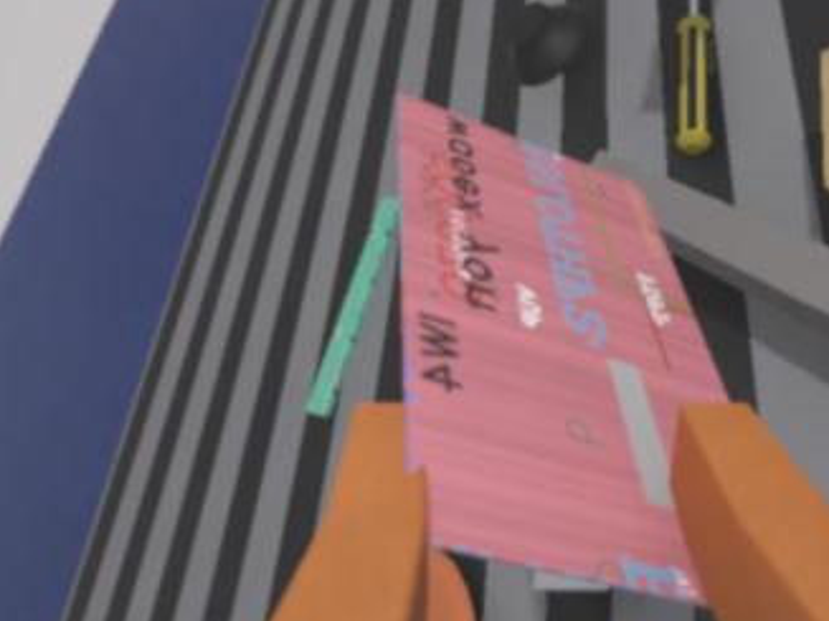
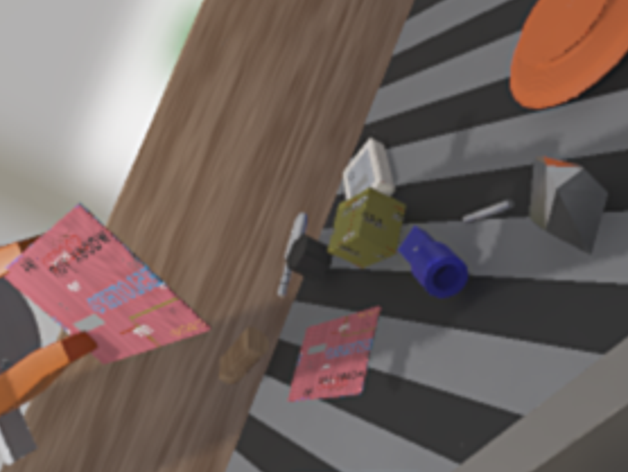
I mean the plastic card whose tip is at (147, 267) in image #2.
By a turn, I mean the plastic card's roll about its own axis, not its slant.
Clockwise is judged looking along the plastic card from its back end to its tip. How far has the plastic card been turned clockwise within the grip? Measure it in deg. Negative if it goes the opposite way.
25.1
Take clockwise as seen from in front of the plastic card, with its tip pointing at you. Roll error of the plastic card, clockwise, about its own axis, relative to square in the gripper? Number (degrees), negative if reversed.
-25.1
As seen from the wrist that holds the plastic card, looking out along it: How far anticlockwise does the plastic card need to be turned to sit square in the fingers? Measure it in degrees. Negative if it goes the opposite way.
25.1
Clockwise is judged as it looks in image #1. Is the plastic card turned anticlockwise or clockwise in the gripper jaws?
Clockwise
